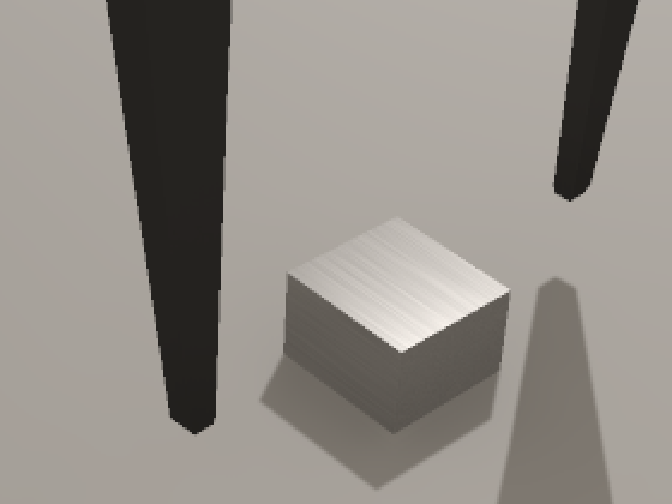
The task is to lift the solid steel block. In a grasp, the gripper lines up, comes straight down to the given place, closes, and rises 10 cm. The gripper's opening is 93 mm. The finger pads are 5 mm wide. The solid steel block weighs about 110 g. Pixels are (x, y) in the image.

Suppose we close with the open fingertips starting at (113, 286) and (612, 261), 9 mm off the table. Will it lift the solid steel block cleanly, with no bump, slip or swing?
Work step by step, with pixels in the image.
Way in: clear.
The fingers overlap it by 10 mm from their tips.
They only catch its edge, so the first finger pushes it aside.
Answer: No.
